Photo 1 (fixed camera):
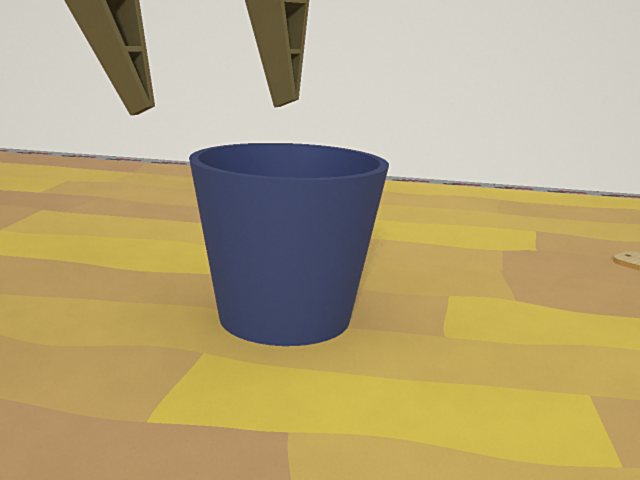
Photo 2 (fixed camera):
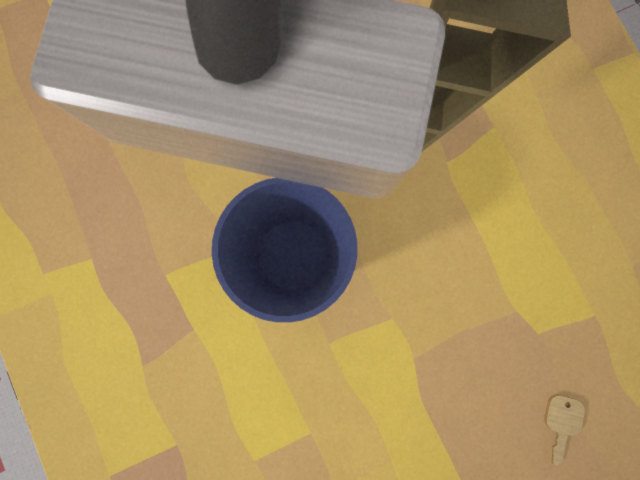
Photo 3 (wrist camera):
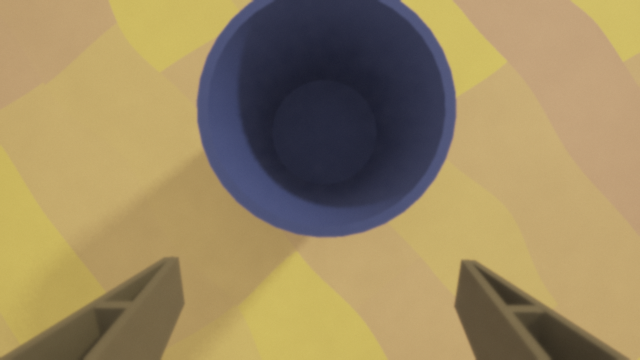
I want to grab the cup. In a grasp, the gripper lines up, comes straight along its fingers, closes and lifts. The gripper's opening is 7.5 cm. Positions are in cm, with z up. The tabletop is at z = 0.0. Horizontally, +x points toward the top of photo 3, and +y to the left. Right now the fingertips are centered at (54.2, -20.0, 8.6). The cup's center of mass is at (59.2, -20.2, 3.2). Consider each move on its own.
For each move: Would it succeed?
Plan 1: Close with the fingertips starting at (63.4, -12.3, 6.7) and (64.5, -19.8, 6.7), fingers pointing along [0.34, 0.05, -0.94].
No.
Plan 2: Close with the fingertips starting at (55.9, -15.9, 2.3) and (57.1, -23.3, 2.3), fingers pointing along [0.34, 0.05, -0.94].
No.
